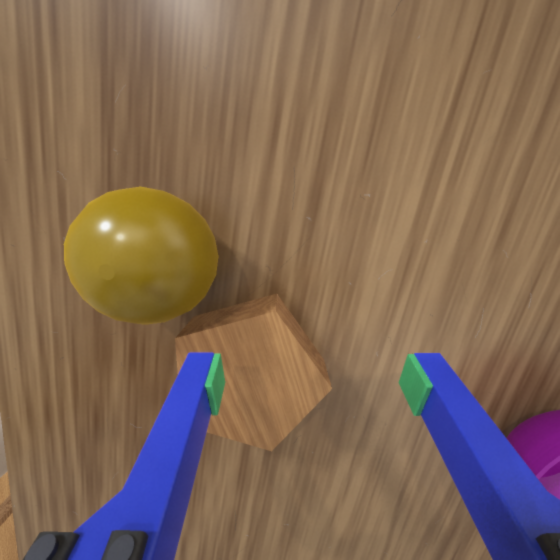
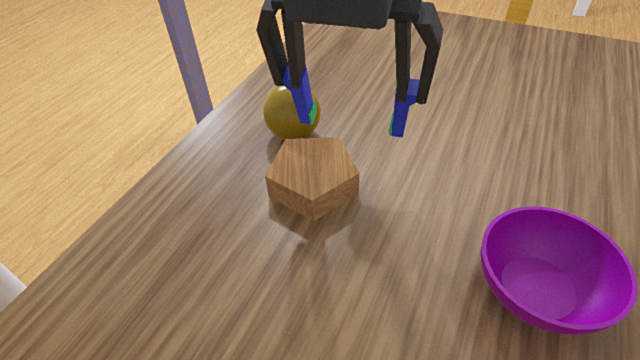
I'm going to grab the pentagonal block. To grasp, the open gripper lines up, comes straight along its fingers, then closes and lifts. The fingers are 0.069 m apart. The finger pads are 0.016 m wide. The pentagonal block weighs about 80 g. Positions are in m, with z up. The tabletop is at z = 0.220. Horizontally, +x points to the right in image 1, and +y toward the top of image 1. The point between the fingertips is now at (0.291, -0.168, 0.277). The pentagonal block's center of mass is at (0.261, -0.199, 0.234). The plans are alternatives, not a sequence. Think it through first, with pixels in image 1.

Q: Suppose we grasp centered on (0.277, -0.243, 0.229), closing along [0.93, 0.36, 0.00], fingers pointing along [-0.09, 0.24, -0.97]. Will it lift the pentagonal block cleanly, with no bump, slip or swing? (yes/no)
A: Open fingertips: (229, 442) and (329, 411)
Their height above the table: 0.009 m
Way in: clear.
The fingers overlap it by 0.017 m from their tips.
They meet a corner or a slope.
That's too steep for friction to hold.
Answer: no

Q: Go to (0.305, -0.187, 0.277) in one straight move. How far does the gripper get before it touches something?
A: Path of the gripper's tip: (312, 367) to (346, 407)
Height above the table: 0.057 m to 0.057 m
Nothing is in the way.
Answer: All the way
